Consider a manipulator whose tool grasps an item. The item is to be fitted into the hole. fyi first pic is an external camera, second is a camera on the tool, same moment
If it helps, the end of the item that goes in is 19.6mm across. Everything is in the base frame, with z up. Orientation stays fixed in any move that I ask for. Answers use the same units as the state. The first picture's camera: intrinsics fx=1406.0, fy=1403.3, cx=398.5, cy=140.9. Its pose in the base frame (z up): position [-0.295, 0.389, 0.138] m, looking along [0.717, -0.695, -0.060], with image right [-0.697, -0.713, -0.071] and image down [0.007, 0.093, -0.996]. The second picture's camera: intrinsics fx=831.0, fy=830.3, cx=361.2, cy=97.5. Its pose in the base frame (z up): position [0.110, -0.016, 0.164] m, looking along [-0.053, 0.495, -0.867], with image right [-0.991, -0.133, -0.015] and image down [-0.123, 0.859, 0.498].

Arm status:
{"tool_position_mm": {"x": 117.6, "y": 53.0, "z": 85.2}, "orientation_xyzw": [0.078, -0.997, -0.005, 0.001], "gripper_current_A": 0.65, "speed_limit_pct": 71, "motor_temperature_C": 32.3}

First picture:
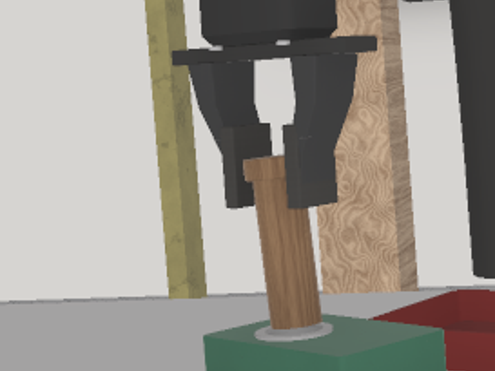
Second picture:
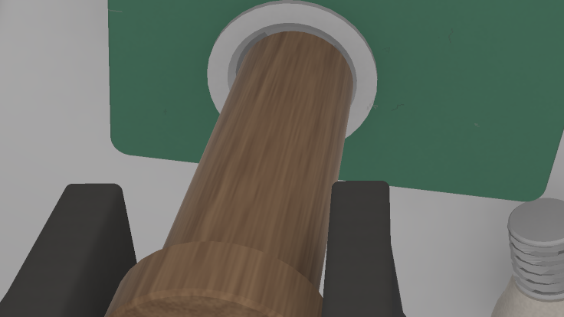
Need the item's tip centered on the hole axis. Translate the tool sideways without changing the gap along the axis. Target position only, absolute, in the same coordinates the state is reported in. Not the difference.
{"x": 118.4, "y": 54.0, "z": 85.2}
